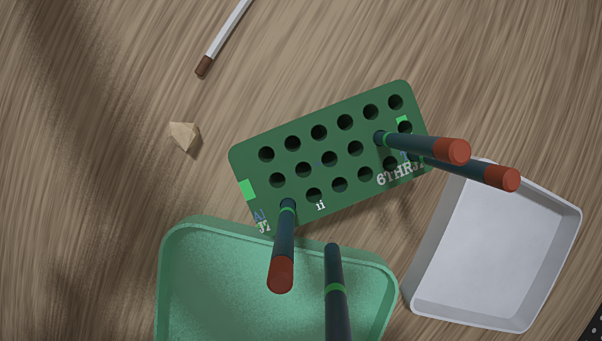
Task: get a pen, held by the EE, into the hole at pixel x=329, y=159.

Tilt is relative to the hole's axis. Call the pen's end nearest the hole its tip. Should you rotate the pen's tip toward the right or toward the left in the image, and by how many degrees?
Toward the left, 4.1°
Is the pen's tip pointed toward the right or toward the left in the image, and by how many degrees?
Toward the right, 4.1°
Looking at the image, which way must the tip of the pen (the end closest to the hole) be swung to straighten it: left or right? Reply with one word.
left
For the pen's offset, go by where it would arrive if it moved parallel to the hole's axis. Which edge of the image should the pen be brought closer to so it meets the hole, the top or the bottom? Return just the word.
top
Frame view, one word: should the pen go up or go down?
up
